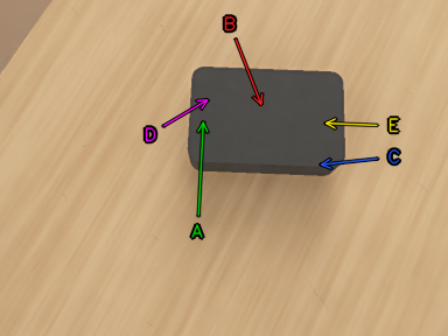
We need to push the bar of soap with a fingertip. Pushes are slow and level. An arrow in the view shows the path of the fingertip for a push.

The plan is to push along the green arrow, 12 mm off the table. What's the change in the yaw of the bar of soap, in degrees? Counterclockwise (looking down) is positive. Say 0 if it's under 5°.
-25
